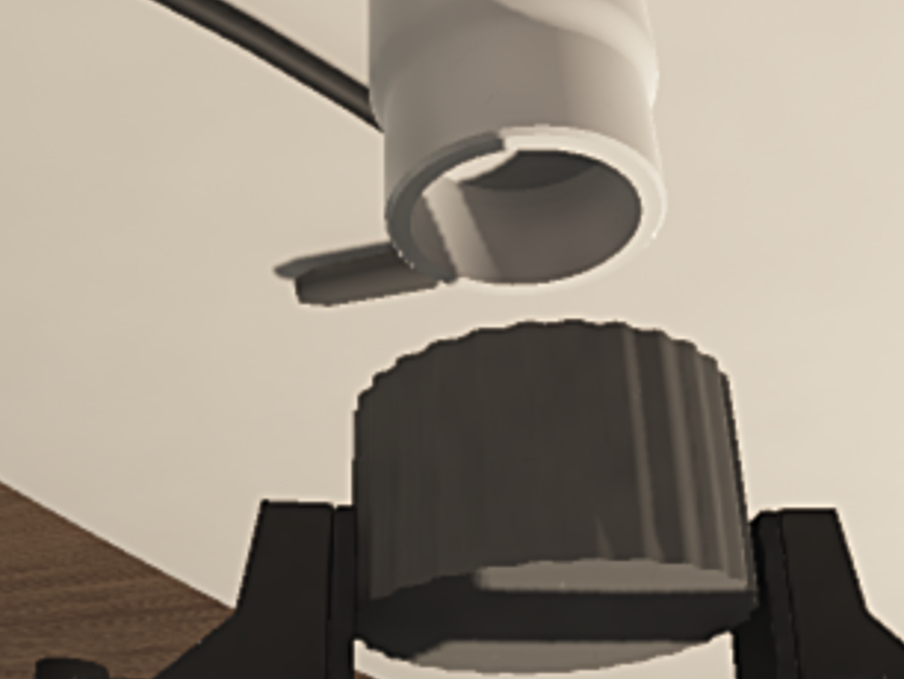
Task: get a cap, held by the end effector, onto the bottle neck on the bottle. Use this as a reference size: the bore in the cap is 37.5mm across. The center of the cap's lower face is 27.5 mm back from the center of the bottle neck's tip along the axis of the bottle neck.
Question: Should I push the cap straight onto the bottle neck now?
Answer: Yes. It's lined up and straight, so slide it straight on.

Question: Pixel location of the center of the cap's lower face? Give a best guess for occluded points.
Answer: (542, 415)

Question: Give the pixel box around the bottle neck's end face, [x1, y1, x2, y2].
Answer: [390, 134, 661, 295]

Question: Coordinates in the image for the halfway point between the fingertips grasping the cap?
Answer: (552, 530)

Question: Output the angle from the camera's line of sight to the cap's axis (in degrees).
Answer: 64

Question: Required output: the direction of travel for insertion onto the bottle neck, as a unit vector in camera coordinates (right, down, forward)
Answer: [0.03, -0.80, 0.59]

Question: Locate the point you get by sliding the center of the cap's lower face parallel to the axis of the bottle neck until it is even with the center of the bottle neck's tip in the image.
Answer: (527, 220)
